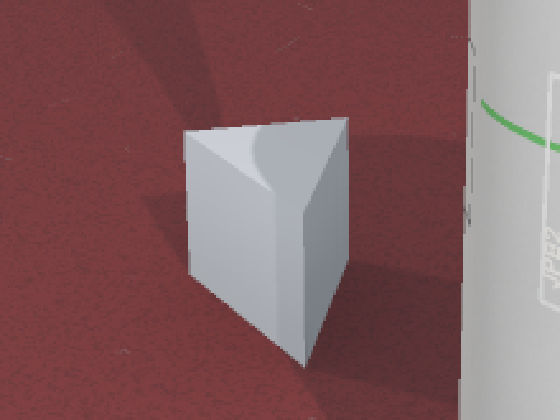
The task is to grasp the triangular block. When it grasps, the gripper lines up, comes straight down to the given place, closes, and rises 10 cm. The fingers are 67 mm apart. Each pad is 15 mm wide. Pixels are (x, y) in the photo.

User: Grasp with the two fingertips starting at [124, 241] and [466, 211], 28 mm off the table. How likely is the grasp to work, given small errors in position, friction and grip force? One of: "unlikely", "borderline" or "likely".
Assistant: likely
